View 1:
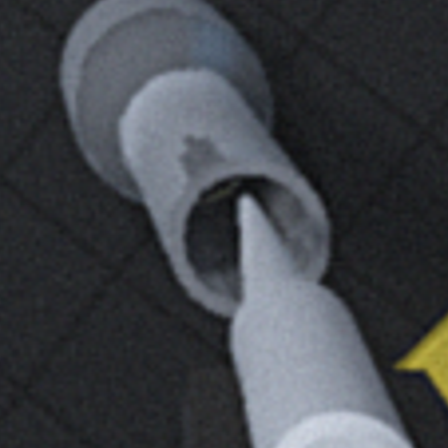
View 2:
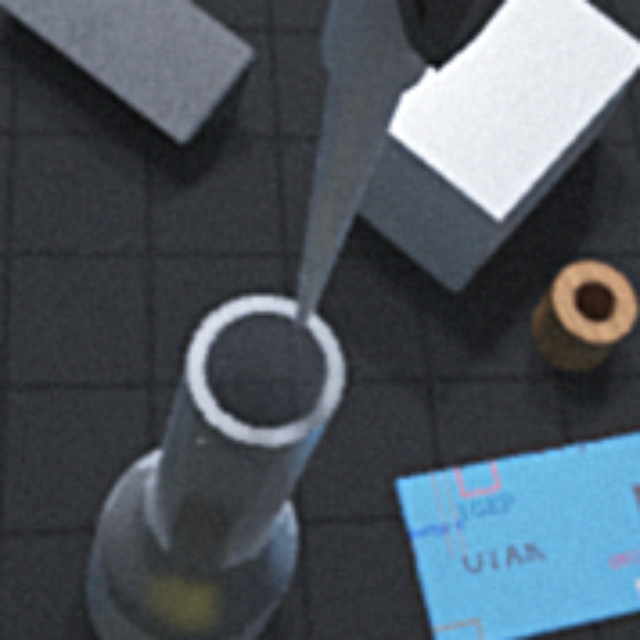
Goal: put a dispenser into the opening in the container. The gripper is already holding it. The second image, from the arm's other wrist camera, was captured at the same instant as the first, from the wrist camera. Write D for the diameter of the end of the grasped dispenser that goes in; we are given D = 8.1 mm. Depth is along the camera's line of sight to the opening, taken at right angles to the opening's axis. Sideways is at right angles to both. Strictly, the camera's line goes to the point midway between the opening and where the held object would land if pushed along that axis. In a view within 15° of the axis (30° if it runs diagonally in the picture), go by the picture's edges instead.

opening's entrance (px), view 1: (248, 238)
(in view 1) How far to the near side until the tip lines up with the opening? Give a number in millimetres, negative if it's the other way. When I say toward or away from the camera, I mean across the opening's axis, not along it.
-5.0
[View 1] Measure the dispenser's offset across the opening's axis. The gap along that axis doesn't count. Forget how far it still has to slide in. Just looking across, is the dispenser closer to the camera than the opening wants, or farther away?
closer
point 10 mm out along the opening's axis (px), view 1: (263, 263)
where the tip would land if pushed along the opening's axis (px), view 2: (294, 337)
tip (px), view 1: (247, 203)
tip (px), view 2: (300, 321)
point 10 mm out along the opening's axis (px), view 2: (279, 336)
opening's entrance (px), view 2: (266, 368)
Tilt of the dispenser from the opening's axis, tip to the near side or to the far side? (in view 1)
far side
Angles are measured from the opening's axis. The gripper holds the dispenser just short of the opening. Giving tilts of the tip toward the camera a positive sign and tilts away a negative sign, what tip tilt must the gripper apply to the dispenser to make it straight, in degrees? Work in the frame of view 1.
+5°
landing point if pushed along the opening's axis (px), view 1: (240, 192)
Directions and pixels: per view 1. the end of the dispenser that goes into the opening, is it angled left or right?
right
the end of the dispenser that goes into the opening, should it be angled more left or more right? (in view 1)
left
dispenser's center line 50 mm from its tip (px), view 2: (369, 75)
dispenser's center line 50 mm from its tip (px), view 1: (290, 329)
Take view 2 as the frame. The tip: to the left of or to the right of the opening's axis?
right
